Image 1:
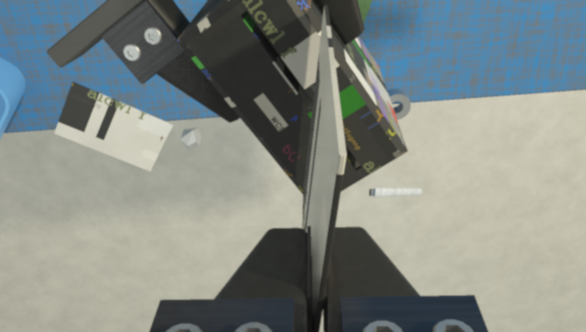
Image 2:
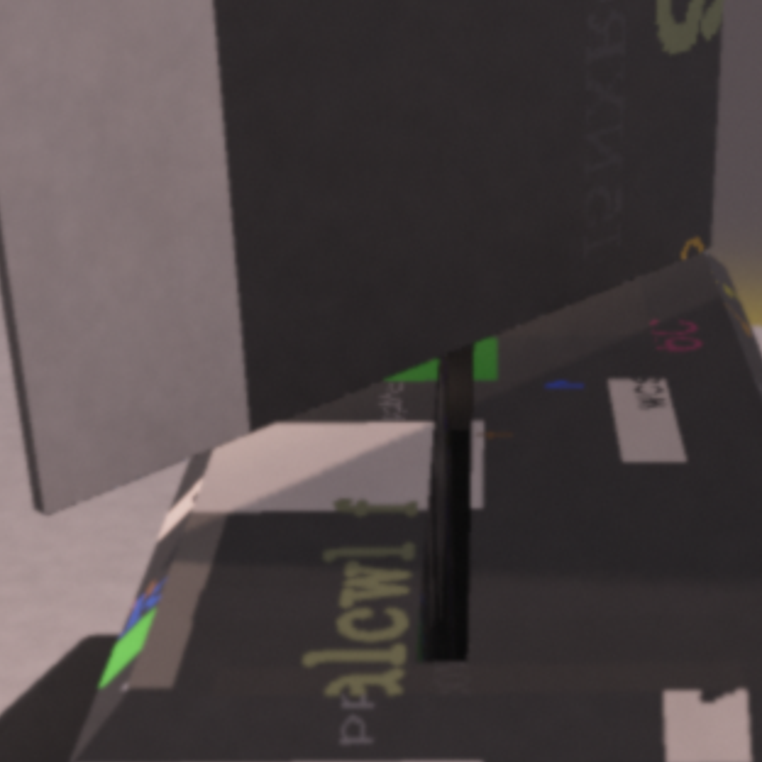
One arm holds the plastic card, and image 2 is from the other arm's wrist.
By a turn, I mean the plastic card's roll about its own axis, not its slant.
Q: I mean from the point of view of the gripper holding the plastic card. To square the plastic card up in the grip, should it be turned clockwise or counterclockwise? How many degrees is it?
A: Counterclockwise, 7.1°
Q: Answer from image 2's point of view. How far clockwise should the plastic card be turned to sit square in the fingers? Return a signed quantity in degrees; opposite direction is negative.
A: -7.1
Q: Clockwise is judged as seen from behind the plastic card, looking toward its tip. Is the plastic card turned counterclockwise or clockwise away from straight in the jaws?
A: Clockwise
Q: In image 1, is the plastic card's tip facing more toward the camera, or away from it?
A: Away
